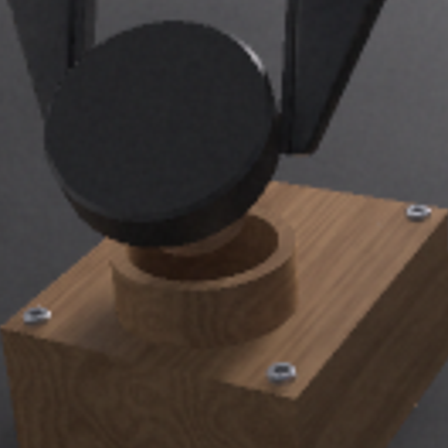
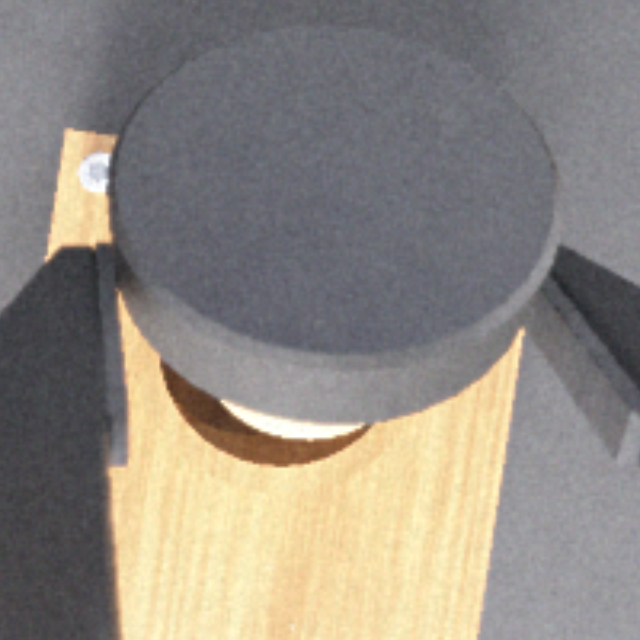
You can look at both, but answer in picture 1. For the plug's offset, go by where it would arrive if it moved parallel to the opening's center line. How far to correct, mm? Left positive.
-1 mm
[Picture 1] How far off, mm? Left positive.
1 mm
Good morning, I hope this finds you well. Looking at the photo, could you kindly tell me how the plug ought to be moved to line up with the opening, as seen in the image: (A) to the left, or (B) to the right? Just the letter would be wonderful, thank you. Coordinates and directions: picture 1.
B
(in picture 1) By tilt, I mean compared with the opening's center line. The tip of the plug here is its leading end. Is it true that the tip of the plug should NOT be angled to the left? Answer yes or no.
no
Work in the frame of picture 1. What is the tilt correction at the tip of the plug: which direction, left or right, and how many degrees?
Left, 10°
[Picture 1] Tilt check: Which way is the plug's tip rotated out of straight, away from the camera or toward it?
The tip is rotated 33° away from the camera.
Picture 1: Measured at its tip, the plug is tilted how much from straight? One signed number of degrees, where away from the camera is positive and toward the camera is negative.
+33°
